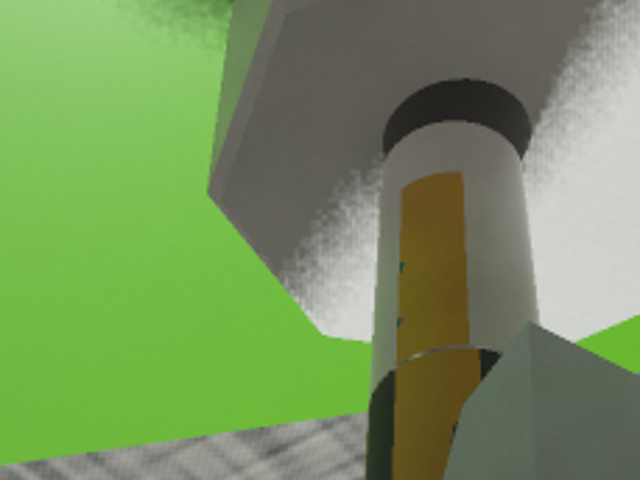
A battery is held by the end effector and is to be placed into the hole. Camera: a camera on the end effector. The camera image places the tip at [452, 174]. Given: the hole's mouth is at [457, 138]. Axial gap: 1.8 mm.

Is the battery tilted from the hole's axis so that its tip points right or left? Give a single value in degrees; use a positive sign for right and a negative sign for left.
+4

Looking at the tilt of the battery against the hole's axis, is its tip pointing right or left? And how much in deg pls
4° right

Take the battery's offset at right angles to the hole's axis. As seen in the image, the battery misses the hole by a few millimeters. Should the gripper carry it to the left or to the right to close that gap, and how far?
To the right, 1 mm

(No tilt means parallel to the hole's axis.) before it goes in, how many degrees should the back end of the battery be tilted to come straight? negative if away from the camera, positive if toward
-2°

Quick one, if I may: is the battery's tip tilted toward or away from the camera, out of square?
Away

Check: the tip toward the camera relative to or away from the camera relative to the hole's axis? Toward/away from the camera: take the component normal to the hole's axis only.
away

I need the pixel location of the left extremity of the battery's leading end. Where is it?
[385, 182]

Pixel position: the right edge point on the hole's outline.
[530, 126]

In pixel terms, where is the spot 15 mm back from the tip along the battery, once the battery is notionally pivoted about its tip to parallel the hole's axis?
[475, 337]

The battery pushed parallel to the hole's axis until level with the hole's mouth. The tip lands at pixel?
[450, 158]
